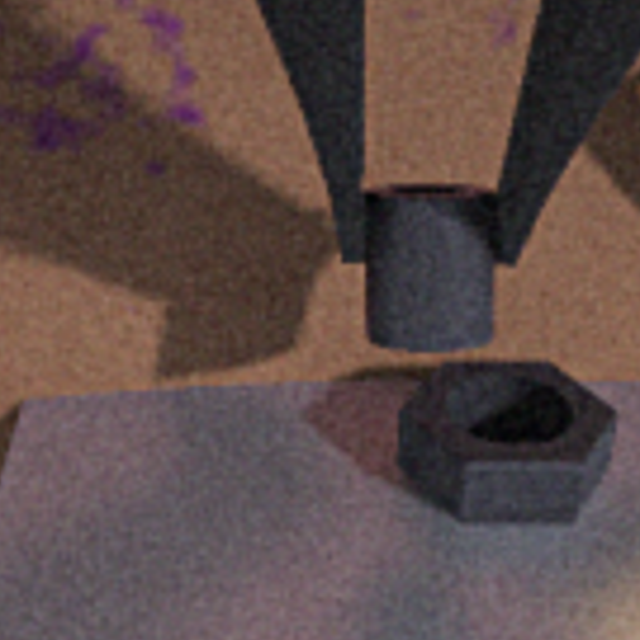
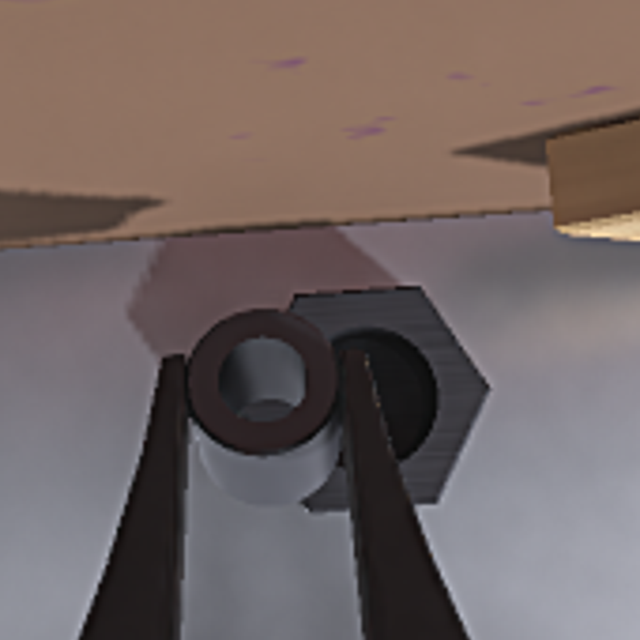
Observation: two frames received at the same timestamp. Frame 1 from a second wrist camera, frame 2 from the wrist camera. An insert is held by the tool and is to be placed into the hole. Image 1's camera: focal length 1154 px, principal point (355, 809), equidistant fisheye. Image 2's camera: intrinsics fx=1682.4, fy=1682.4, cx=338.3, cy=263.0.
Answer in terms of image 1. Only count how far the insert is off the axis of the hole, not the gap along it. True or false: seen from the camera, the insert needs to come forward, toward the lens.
False

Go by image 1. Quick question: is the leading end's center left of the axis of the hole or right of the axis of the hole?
left

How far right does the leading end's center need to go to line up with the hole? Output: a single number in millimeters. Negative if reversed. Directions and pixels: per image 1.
10.4

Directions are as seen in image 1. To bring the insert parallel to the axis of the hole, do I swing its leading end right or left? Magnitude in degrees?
3.8° left

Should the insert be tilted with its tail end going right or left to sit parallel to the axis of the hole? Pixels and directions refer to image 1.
right

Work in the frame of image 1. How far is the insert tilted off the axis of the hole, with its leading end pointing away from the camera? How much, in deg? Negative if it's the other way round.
-16.3

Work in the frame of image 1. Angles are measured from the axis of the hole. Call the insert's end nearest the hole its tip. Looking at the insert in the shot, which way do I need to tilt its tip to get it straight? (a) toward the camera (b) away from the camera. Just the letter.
b
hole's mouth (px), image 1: (510, 408)
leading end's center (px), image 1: (430, 336)
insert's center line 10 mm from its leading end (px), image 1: (429, 255)
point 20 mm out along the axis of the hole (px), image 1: (524, 272)
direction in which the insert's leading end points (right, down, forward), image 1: [0.03, 0.79, 0.61]
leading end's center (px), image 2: (270, 437)
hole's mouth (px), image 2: (366, 398)
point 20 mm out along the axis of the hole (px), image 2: (377, 389)
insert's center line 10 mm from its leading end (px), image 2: (266, 406)
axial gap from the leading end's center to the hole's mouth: 13.0 mm
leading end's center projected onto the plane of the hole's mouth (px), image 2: (270, 439)
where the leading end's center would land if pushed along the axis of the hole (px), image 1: (426, 425)
